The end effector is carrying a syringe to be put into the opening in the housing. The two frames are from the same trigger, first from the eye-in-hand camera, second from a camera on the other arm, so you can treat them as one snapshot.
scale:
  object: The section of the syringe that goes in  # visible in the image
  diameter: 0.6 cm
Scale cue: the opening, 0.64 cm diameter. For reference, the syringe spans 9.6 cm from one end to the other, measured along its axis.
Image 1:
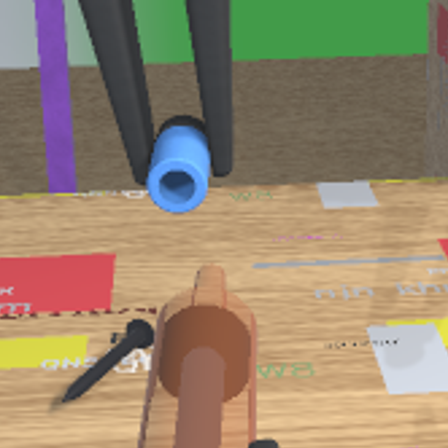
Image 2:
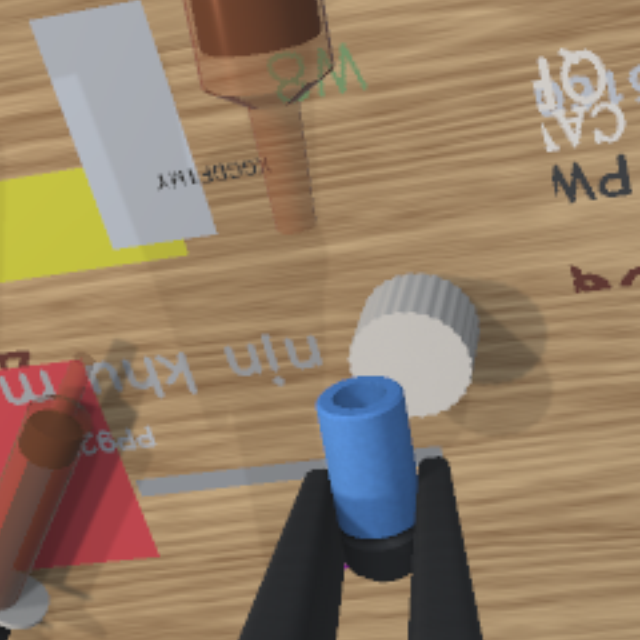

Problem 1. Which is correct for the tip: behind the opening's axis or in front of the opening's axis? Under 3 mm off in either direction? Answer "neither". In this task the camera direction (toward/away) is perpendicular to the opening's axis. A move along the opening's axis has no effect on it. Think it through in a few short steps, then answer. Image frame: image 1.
Image 1: tip at [211, 276], opening at [177, 186]
Image 2: tip at [296, 226], opening at [359, 395]
Let g be the gap along the axis, d the offset away from image 1's camera, and s the offset to the right in image 1
s ≈ 7.4 mm
In image 1 it looks 13.7 mm out along the axis: 0.39 g + 0.92 d - 0.04 s = 13.7
In image 2 it looks 20.9 mm out along the axis: 0.89 g + 0.42 d + 0.19 s = 20.9
Solving: g = 18.4 mm, d = 7.4 mm
Final answer: Behind

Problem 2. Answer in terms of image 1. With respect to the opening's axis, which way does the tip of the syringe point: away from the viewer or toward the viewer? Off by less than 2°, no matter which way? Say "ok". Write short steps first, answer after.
If it were straight, the syringe would be seen about 27° from end-on
It's seen about 27° from end-on
Its back end leans 27 - 27 = 0°
Final answer: ok
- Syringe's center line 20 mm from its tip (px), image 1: [206, 336]
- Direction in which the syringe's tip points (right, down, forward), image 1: [0.00, -0.42, 0.91]
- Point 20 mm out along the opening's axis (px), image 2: [331, 238]
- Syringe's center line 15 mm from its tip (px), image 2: [273, 105]
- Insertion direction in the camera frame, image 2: [0.13, 0.92, 0.37]
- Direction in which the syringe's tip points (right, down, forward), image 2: [0.13, 0.92, 0.37]
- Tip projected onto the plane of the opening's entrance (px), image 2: [322, 365]
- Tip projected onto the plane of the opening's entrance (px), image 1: [214, 229]

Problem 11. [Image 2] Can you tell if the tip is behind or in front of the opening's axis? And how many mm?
9.7 mm behind
